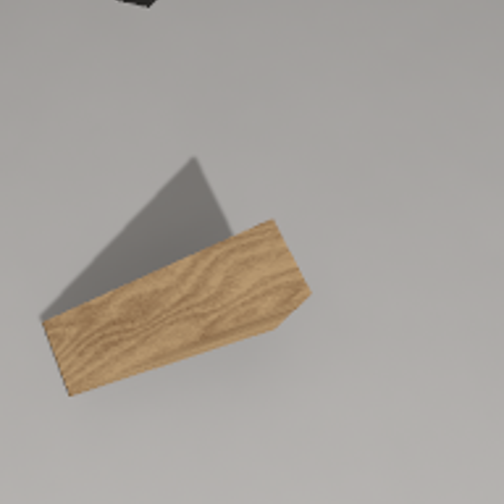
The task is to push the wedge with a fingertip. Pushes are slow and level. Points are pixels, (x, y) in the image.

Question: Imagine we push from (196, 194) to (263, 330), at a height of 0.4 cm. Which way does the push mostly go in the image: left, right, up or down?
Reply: down

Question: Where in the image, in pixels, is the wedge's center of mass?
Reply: (195, 305)

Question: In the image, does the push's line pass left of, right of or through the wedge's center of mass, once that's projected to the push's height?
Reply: Right of it

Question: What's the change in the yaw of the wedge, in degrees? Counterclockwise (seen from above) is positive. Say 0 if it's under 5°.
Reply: -41
